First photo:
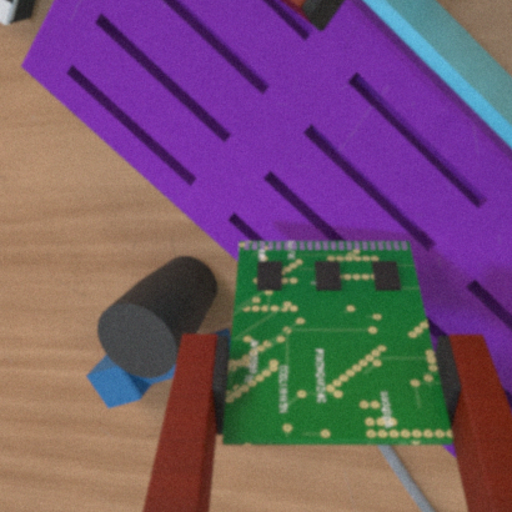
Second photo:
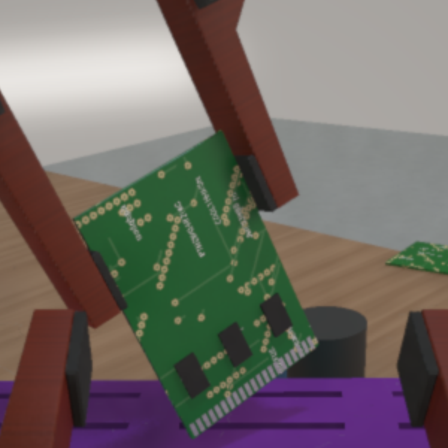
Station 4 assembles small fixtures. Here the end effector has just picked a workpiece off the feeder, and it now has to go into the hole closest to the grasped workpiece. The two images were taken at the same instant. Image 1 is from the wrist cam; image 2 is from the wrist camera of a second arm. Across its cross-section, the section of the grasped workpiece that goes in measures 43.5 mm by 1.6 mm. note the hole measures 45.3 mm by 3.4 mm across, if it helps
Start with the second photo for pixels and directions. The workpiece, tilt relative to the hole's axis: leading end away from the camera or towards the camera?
away

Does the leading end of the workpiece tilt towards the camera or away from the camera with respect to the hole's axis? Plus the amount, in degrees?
1.7° away

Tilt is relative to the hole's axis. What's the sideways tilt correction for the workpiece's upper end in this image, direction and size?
Right, 20.4°

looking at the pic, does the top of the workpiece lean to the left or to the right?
left

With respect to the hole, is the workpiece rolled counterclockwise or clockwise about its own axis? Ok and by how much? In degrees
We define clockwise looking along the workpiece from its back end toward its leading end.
37.6° counterclockwise

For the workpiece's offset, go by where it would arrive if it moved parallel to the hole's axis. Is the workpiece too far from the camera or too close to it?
Too close to the camera, by 4 mm.

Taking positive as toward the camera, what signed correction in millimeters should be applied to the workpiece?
-4 mm
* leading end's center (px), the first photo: x=324, y=243
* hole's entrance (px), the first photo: x=327, y=231
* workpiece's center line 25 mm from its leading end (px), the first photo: x=328, y=307
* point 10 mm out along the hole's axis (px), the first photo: x=318, y=246
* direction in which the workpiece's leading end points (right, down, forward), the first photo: [0.00, -0.66, 0.75]
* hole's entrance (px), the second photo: x=260, y=426
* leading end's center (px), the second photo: x=256, y=390
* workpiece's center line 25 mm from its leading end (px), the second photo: x=217, y=311
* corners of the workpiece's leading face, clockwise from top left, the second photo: x=191, y=437, x=314, y=344, x=318, y=346, x=193, y=439
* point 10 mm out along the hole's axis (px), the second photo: x=258, y=393
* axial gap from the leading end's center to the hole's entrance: 13 mm
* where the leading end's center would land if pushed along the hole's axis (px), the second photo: x=259, y=433
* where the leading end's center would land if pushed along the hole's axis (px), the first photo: x=336, y=223

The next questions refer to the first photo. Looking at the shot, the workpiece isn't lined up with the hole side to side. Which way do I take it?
Left
